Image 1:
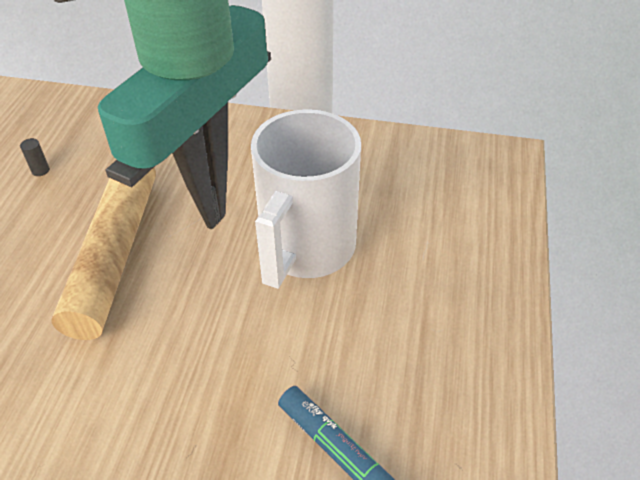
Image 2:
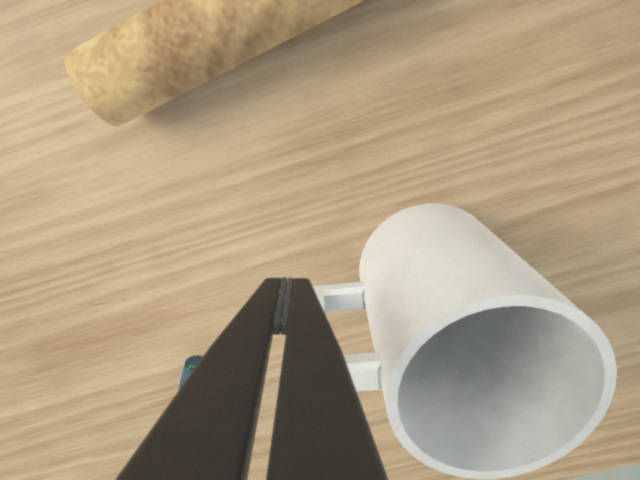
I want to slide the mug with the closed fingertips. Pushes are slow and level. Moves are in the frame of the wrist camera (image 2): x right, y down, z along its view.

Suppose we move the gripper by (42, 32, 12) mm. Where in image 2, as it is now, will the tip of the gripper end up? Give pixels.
(404, 364)

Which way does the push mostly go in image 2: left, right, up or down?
right

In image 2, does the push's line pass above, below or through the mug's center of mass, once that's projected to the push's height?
Below it

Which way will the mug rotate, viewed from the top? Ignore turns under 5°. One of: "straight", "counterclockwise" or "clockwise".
counterclockwise
